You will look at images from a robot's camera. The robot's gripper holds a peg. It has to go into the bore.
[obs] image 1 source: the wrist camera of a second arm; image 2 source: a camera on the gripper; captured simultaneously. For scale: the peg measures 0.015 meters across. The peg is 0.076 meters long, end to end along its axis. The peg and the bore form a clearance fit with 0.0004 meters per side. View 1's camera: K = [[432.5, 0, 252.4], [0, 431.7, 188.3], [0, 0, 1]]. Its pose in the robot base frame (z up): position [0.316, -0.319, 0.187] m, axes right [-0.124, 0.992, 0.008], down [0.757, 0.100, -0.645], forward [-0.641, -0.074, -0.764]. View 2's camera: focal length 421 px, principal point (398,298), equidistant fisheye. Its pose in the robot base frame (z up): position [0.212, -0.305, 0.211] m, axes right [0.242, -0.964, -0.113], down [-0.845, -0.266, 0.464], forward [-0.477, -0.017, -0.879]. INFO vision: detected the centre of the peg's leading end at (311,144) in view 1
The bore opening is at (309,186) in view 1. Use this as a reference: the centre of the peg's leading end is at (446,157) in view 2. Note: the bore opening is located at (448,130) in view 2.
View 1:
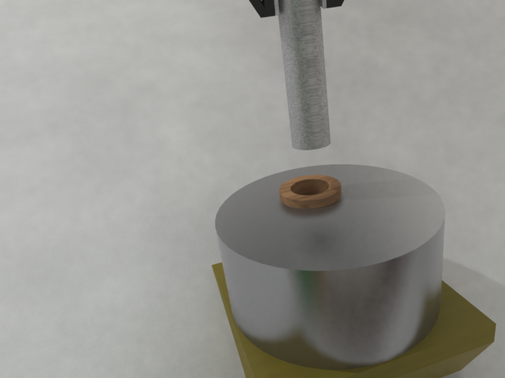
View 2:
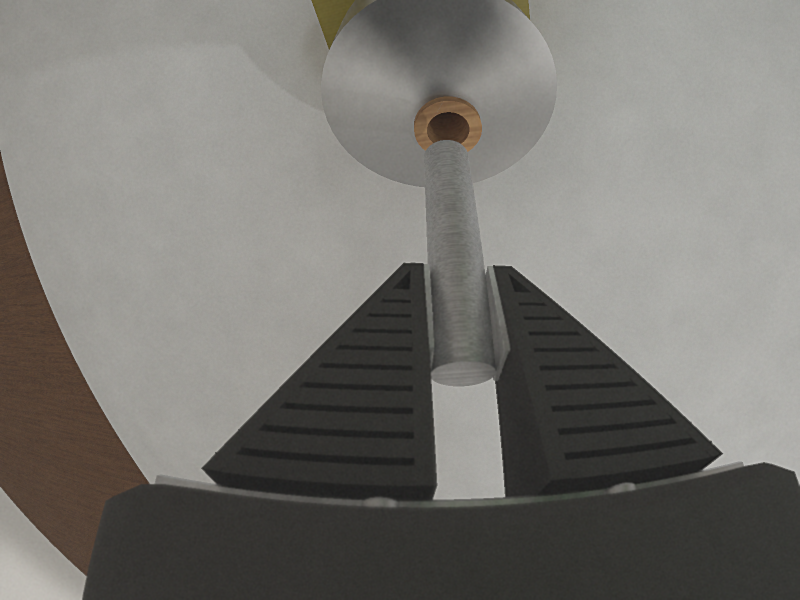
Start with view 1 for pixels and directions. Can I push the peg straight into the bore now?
No. Tilt the peg's back end 3 degrees toward the camera, pivoting on its tip. Move the peg 2.1 mm left. Then slide it straight in.
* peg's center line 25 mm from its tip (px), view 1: (305,79)
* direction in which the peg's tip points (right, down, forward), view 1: [0.13, 0.93, 0.35]
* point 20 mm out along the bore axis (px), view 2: (452,161)
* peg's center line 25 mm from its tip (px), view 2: (451,210)
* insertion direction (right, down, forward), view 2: [0.01, -0.81, 0.58]
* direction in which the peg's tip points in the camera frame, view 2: [0.02, -0.84, 0.54]
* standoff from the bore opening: 18.1 mm
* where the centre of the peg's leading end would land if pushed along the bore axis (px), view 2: (442,130)
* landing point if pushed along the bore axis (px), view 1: (314,186)
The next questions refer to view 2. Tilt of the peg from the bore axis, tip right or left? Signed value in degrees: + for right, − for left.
+1
